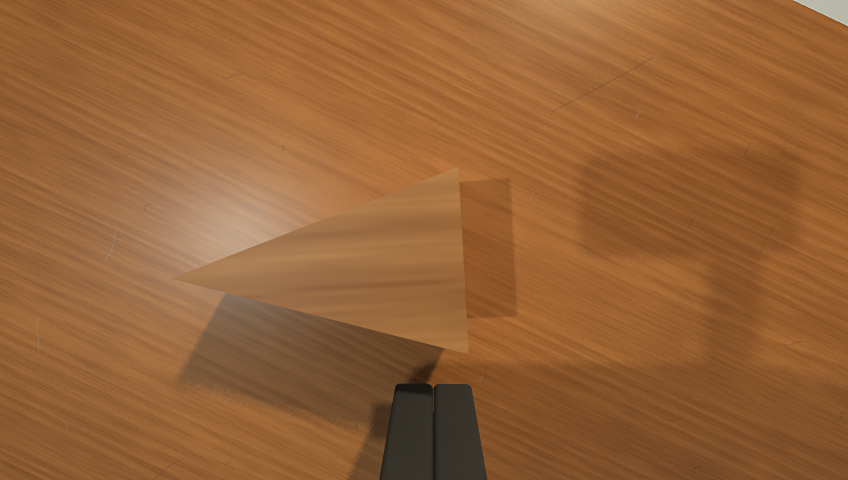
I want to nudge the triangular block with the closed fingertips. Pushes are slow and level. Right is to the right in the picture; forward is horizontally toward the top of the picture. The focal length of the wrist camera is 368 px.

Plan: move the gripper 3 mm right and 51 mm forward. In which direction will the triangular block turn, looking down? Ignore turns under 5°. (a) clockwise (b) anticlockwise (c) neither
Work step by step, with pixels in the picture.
The push goes from [433, 405] to [442, 244].
In the picture, it goes mostly up.
The center of mass is at [375, 260].
The push's line passes right of the center of mass.
Pushing up, right of the center of mass, turns it counterclockwise.
Answer: b

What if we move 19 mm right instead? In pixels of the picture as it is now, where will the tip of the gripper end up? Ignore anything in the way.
[494, 406]

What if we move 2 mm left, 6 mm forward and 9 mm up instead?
[426, 401]
